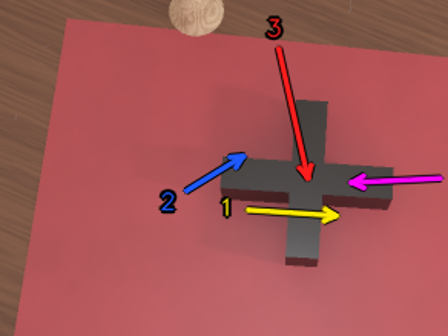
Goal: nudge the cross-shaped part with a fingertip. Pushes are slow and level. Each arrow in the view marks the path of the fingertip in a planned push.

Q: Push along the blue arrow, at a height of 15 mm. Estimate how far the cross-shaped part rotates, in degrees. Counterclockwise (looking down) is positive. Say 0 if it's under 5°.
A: -14
